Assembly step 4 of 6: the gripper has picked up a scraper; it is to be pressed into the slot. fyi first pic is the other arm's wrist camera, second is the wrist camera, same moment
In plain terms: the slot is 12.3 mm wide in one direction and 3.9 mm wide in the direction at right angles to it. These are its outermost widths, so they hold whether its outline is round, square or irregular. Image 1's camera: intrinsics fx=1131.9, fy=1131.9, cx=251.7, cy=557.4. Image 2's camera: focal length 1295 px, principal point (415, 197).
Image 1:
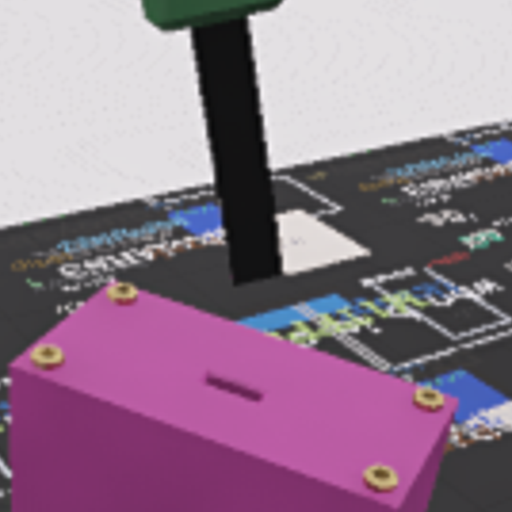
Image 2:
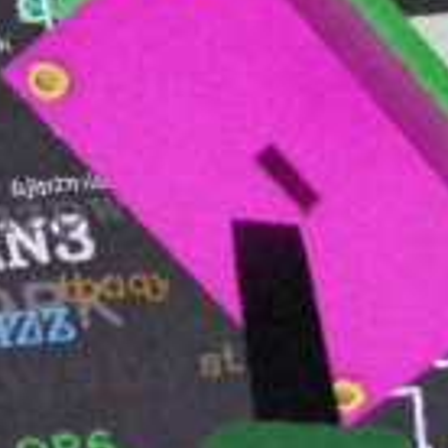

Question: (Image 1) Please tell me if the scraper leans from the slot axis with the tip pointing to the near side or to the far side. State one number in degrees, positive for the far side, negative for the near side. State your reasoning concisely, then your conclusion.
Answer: If it were straight, the scraper would be seen about 62° from end-on
It's seen about 69° from end-on
Its tail end leans 69 - 62 = 7° to the far side, so its tip points to the near side
Answer: -7
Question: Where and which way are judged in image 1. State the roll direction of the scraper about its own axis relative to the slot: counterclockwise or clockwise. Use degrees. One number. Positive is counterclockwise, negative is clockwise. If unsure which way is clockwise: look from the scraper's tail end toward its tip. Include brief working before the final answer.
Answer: Across its tip, its midline runs from (233, 286) to (283, 274)
Matched to the slot, that would run from (235, 279) to (282, 280)
So it's rolled about 38° counterclockwise
Answer: 38
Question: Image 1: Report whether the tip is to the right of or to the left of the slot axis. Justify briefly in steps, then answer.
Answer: Tip at (258, 280), slot at (233, 386)
Gap along the axis ≈ 25.0 mm
Pushed straight in, it lands at (242, 391)
Its miss has a component of 9.4 px right
Scale that way ≈ 4.93 px/mm
Offset = 9.4 / 4.93 = 1.9 mm
Answer: right
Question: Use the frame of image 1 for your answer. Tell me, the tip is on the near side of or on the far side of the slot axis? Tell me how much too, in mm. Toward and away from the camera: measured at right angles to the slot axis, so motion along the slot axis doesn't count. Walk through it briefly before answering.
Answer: Image 1: tip at (258, 280), slot at (233, 386)
Image 2: tip at (264, 223), slot at (287, 180)
Let g be the gap along the axis, d the offset away from image 1's camera, and s the offset to the right in image 1
s ≈ 1.9 mm
In image 1 it looks 20.2 mm out along the axis: 0.84 g + 0.54 d = 20.2
In image 2 it looks 6.8 mm out along the axis: 0.35 g + 0.91 d - 0.24 s = 6.8
Solving: g = 25.1 mm, d = -1.7 mm
Answer: near side, 1.7 mm
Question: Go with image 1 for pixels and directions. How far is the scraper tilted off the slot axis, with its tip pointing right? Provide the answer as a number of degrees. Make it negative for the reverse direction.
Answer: 17
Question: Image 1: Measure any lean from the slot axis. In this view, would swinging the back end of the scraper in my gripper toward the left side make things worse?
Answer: Yes
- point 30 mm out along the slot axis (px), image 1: (252, 250)
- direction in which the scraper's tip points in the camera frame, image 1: [0.15, 0.81, 0.56]
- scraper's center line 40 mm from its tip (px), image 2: (297, 415)
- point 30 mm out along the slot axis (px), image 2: (267, 251)
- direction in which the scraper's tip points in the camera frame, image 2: [-0.19, -0.55, 0.81]
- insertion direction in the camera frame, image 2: [0.00, -0.35, 0.94]
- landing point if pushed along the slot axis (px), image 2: (281, 167)
